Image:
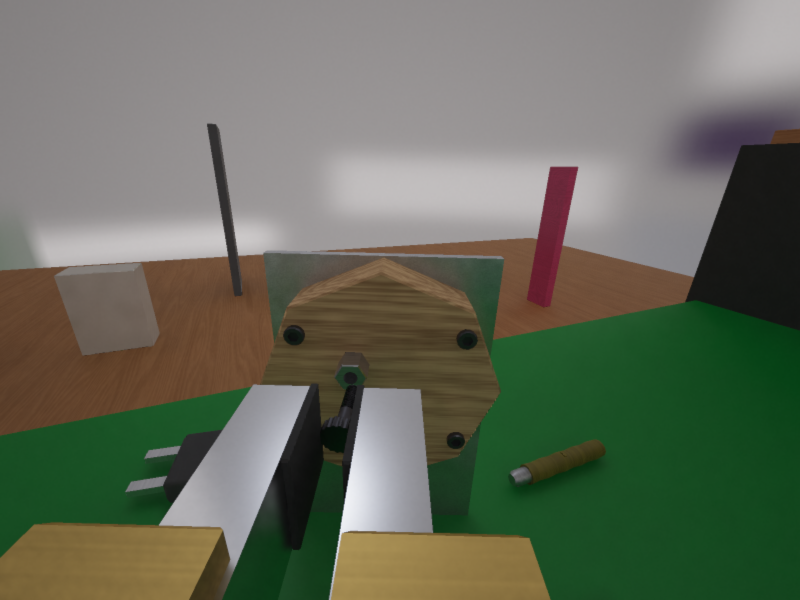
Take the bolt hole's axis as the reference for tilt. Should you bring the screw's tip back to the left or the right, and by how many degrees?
The left, 3°
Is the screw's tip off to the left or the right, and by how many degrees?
The right, 3°
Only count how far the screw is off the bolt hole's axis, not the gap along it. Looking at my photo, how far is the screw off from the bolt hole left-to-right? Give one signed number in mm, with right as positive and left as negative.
+2 mm
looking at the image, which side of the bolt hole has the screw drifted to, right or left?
right
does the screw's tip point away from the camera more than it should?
no
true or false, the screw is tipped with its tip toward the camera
true
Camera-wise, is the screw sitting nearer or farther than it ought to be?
nearer
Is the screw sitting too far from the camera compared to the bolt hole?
No
